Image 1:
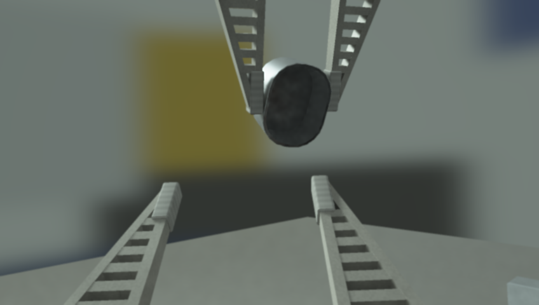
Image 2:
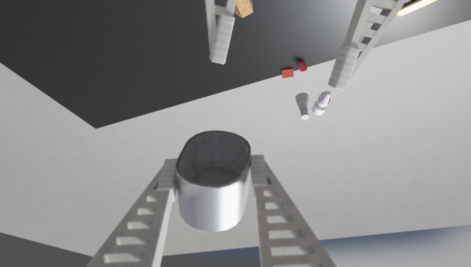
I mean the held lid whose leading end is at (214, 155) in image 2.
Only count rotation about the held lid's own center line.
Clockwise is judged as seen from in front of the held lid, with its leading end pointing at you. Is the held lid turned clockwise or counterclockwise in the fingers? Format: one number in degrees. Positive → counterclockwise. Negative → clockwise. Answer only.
-11

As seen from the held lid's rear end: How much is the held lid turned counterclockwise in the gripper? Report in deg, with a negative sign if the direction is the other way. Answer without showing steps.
11
